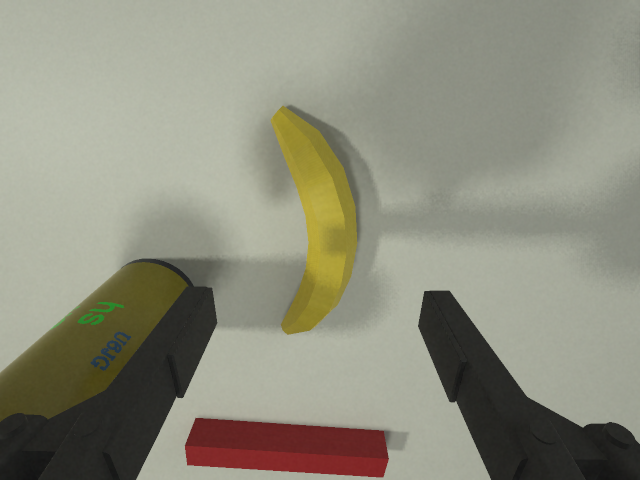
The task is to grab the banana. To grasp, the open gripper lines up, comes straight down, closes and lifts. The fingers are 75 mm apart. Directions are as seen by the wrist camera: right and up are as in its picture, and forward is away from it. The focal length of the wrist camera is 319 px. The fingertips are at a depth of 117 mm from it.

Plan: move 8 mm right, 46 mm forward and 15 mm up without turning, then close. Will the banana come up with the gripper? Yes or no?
No

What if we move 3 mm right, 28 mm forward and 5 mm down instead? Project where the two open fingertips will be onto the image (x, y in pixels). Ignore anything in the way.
(242, 304) and (408, 307)

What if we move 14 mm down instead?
(215, 344) and (420, 347)

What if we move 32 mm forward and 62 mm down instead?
(238, 424) and (398, 426)

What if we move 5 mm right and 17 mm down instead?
(230, 352) and (435, 355)

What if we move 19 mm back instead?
(194, 317) and (440, 321)

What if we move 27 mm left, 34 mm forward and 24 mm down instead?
(182, 341) and (341, 343)

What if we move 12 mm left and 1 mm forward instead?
(184, 304) and (387, 307)

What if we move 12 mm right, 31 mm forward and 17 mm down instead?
(263, 327) and (425, 330)
